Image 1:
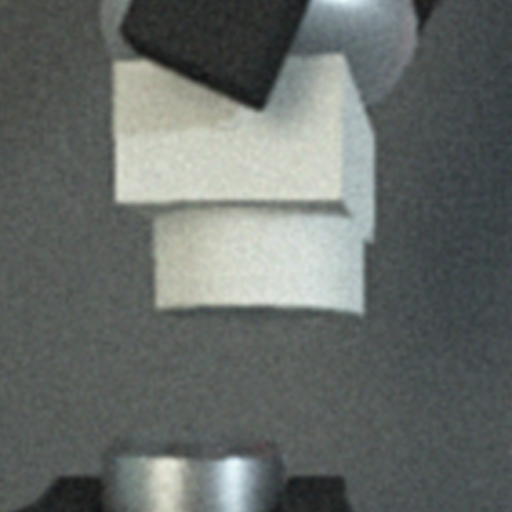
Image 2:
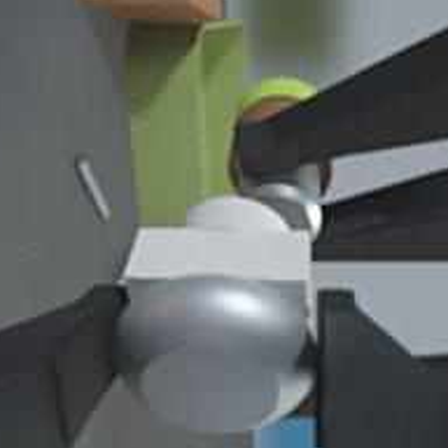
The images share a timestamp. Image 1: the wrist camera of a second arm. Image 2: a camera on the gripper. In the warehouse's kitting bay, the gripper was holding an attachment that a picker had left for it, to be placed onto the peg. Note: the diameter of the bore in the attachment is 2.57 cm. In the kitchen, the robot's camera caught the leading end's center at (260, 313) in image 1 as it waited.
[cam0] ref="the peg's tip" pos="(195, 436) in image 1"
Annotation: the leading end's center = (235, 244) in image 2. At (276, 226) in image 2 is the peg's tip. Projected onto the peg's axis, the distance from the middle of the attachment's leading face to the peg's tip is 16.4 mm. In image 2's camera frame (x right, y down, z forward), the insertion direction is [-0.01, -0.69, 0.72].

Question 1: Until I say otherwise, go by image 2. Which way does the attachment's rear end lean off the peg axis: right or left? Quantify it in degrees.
0.7 deg left
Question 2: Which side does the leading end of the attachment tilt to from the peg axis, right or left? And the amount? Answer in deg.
0.7 deg right
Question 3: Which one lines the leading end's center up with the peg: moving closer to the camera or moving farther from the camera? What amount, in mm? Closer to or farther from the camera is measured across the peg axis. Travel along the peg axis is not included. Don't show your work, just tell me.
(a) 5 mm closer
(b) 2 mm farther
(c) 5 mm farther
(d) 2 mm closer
c
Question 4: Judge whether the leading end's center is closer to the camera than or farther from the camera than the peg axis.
Closer
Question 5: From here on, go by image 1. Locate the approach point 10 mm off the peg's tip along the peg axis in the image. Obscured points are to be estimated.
(195, 358)
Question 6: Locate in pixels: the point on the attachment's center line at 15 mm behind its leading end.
(260, 200)
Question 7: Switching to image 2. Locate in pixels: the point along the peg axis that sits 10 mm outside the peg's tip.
(274, 249)
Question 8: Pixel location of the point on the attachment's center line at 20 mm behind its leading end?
(226, 301)
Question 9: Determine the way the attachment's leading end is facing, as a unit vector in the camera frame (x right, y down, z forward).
[0.01, -0.71, 0.71]
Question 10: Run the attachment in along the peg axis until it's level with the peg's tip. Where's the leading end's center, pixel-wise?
(241, 205)
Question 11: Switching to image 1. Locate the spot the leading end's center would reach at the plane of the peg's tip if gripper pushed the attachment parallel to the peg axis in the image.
(258, 434)
